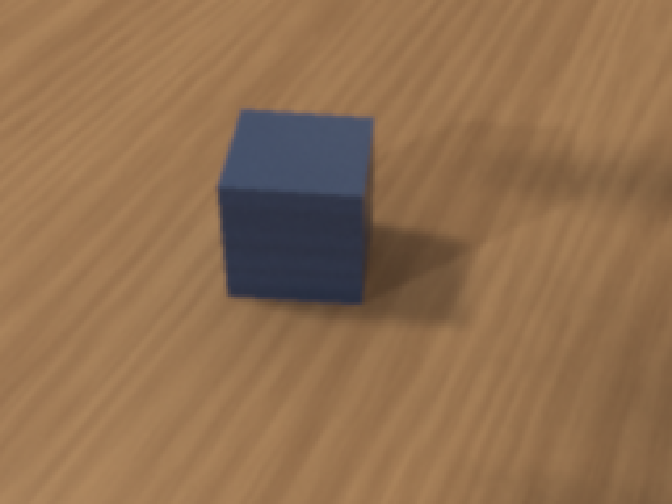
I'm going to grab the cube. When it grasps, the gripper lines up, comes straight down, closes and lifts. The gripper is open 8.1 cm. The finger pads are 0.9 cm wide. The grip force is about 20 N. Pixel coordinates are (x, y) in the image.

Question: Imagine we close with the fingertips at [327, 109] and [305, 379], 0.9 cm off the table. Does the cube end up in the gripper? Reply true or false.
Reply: true
